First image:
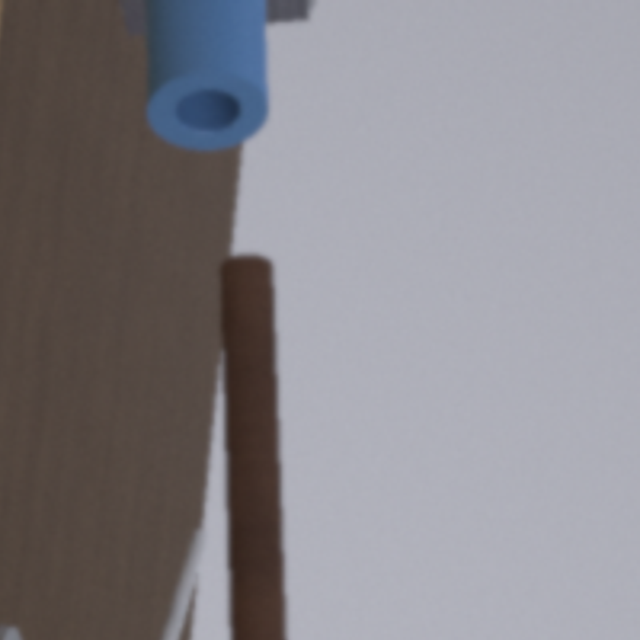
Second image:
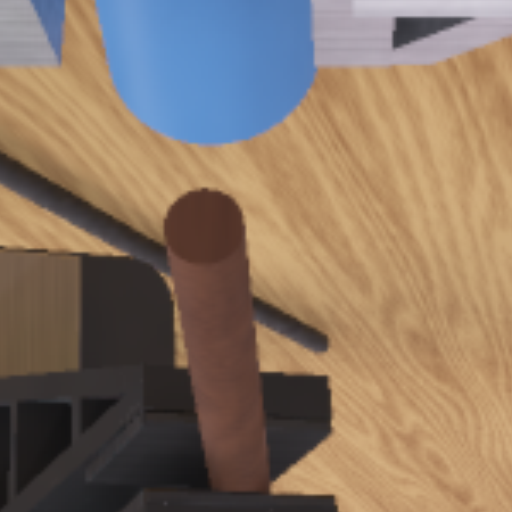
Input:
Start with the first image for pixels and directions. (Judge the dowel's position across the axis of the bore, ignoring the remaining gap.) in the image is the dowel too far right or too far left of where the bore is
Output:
too far right

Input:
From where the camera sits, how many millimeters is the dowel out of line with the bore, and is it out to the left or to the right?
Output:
3.0 mm, to the right

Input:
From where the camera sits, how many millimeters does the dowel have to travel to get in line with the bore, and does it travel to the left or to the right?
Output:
3.0 mm, to the left

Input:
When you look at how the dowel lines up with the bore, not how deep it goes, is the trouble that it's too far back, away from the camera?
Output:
No

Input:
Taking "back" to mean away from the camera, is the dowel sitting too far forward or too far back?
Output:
too far forward
